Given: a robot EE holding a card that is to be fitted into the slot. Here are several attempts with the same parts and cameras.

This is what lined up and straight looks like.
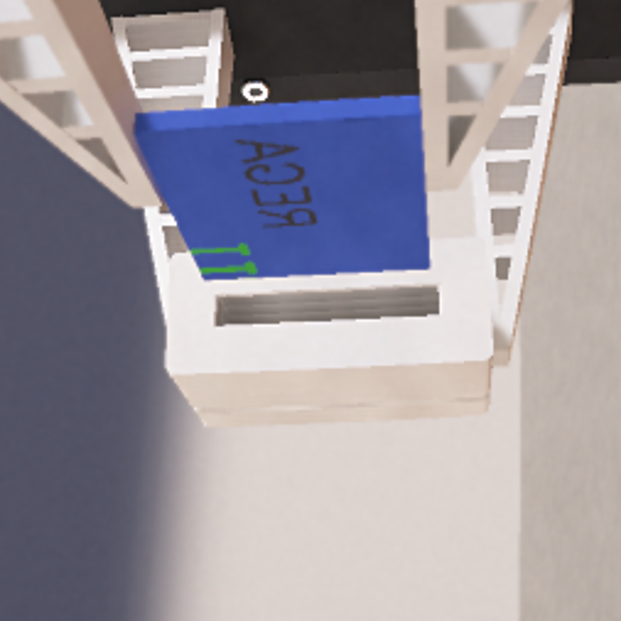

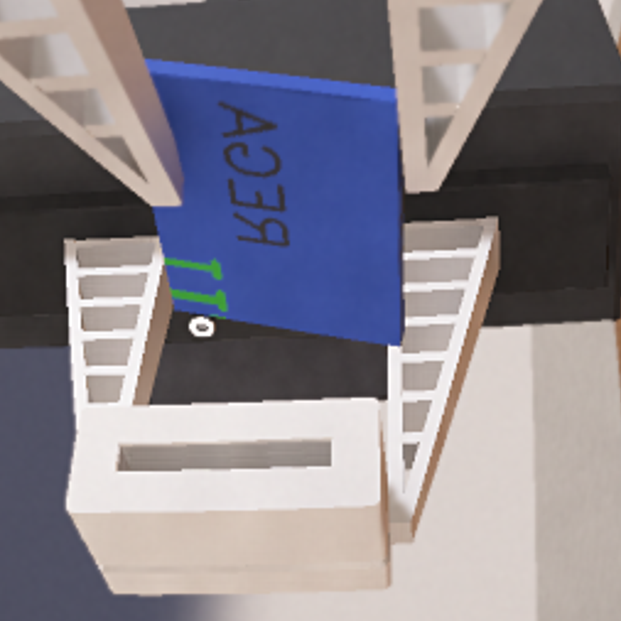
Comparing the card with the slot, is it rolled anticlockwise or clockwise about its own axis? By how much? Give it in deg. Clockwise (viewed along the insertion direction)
clockwise, 13.1 degrees

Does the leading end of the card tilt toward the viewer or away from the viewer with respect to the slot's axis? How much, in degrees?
toward, 0.6 degrees

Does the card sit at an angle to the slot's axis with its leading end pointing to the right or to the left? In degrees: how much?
left, 2.9 degrees

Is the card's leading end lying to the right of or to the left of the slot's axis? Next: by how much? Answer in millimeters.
right, 10.5 mm
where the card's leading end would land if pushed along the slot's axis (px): [312, 444]
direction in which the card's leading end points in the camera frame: [0.02, 0.72, 0.70]

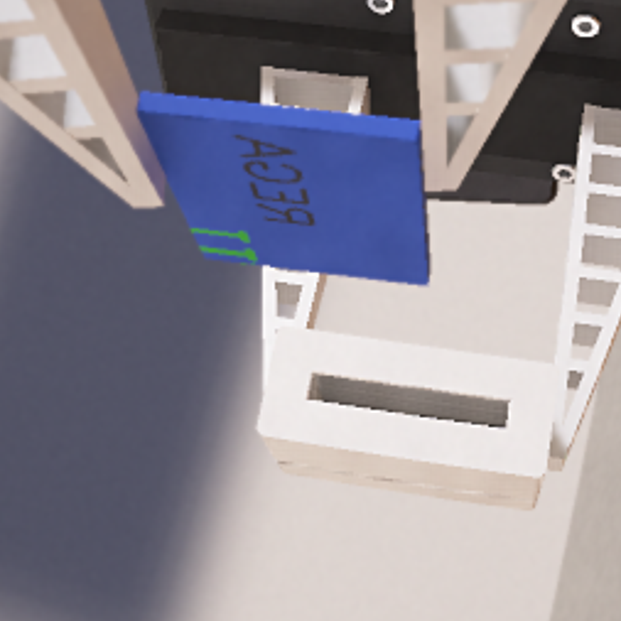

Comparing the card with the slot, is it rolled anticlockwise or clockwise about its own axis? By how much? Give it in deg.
anticlockwise, 1.0 degrees

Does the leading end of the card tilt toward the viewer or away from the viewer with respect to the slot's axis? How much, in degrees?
0.0 degrees

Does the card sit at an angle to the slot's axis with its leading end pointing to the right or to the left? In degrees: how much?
0.0 degrees

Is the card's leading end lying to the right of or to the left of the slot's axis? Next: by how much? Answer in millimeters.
left, 6.9 mm
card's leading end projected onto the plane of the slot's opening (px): [343, 357]
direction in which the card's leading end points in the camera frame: [0.07, 0.44, 0.90]

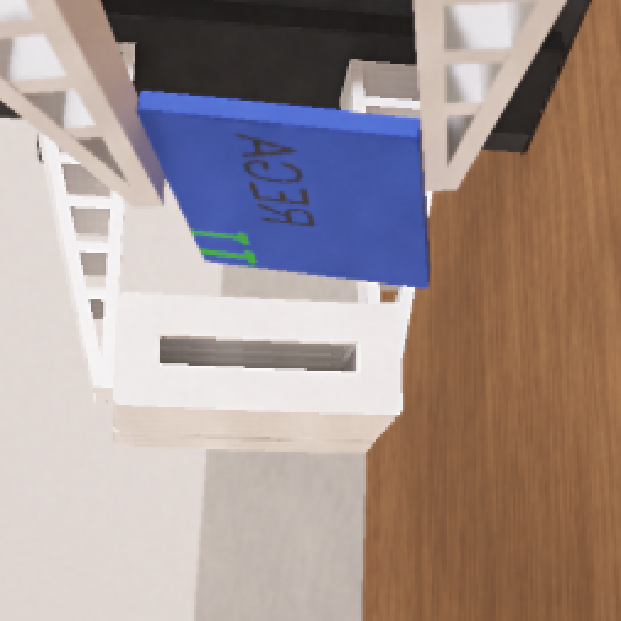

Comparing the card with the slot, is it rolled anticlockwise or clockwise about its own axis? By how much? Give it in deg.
clockwise, 10.7 degrees

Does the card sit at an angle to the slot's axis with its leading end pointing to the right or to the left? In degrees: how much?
right, 14.7 degrees

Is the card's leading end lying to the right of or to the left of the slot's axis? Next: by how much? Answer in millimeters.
right, 2.3 mm
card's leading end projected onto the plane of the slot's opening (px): [278, 354]
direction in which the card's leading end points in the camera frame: [0.06, 0.45, 0.89]
